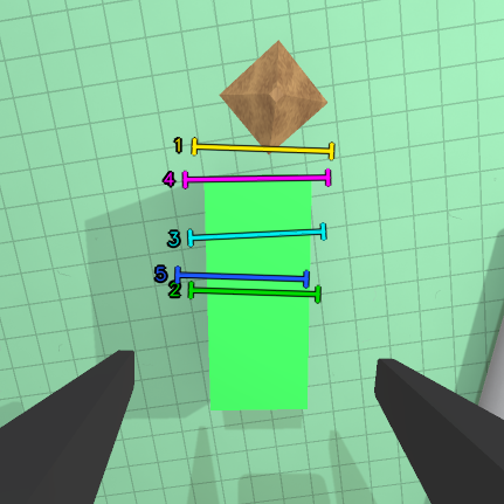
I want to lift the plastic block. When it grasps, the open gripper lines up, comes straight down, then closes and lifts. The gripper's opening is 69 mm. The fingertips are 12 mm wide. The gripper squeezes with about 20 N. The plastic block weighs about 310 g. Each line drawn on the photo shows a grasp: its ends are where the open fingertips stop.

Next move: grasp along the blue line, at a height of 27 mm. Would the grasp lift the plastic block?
Yes.
